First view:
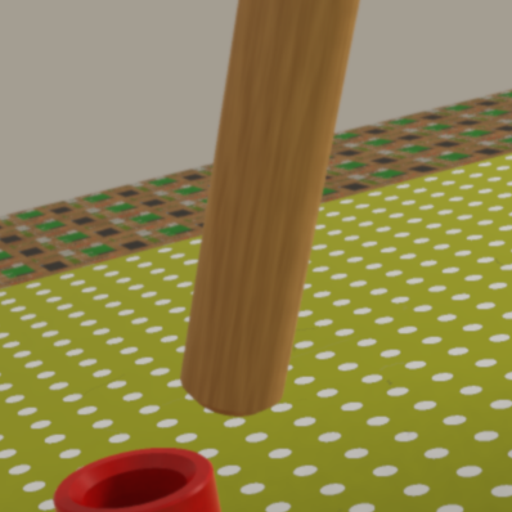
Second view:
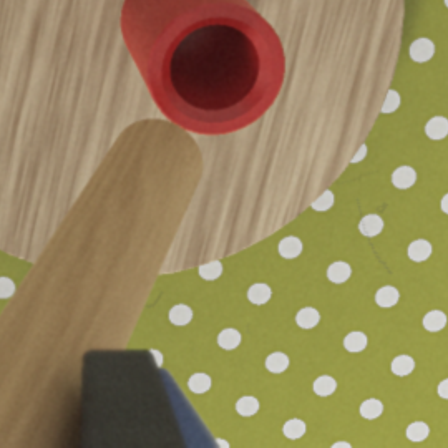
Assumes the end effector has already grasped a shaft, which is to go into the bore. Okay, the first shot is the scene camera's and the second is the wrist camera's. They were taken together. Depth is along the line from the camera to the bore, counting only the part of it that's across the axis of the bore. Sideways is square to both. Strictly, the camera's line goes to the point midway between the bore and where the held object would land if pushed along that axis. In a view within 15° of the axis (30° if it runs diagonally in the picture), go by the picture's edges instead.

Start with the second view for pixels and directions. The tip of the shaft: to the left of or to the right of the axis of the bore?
left
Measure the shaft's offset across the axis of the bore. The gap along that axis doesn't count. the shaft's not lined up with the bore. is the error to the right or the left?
to the left
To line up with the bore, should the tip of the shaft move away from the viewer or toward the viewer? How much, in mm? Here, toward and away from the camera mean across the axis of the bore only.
4.9 mm toward
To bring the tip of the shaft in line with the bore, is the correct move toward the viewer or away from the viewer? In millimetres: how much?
4.9 mm toward
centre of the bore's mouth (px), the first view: [132, 479]
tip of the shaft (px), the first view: [229, 395]
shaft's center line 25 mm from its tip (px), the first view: [256, 240]
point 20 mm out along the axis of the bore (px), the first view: [106, 351]
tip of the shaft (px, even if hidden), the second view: [159, 156]
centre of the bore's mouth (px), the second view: [216, 70]
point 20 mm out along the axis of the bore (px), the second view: [243, 107]
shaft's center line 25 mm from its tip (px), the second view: [124, 220]
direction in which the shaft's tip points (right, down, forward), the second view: [0.35, -0.30, 0.89]
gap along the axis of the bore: 9.5 mm
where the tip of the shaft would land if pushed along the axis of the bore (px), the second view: [150, 137]
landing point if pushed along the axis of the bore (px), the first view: [240, 455]
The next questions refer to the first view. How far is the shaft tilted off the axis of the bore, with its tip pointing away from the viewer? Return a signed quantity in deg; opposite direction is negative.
13
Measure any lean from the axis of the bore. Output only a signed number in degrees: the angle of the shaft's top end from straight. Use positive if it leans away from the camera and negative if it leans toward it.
-13
